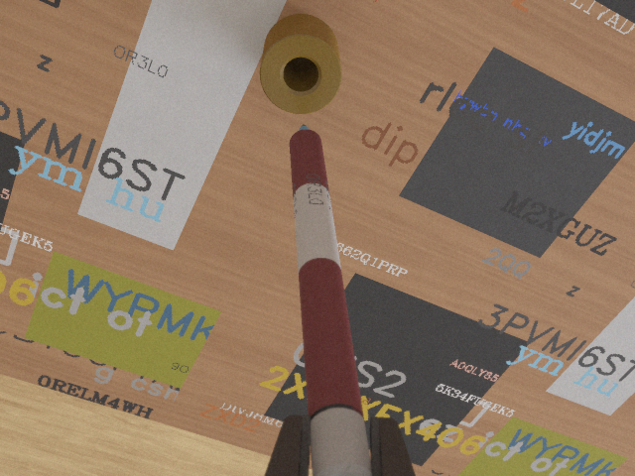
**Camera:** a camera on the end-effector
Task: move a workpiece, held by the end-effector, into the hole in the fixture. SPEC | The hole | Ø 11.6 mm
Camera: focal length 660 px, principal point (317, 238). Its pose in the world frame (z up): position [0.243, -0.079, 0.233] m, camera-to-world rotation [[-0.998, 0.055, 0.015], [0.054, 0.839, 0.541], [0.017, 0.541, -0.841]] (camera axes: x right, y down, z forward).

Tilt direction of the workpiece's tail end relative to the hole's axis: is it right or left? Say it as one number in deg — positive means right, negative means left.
3

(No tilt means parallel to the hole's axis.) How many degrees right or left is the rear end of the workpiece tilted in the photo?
3° right.

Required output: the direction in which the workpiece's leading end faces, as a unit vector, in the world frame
[0.05, -0.06, -1.00]

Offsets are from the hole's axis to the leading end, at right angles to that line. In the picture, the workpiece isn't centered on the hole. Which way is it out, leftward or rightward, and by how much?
Rightward, 1.0 mm

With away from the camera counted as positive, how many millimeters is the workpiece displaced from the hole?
14.9 mm

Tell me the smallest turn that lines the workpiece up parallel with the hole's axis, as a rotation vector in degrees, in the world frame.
[4, 3, 0]

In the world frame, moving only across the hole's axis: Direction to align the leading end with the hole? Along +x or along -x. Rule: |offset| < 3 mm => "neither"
neither

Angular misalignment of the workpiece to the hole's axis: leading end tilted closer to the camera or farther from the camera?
closer

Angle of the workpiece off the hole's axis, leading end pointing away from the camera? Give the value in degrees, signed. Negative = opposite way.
-4

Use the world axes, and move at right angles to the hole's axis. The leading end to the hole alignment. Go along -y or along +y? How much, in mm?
14.9 mm -y

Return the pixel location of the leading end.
(303, 125)

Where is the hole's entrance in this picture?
(300, 75)

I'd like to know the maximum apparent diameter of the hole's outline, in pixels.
36

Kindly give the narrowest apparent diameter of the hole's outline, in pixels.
34

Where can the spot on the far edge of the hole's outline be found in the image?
(300, 92)

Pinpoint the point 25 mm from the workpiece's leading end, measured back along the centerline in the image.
(307, 163)

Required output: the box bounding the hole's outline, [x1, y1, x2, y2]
[283, 58, 318, 92]

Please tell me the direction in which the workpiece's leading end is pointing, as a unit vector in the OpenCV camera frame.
[-0.07, -0.59, 0.80]

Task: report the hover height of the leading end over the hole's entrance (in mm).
5.5

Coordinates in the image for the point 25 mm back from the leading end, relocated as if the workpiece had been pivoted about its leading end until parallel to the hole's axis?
(303, 159)

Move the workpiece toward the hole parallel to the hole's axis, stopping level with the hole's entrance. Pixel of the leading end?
(303, 119)
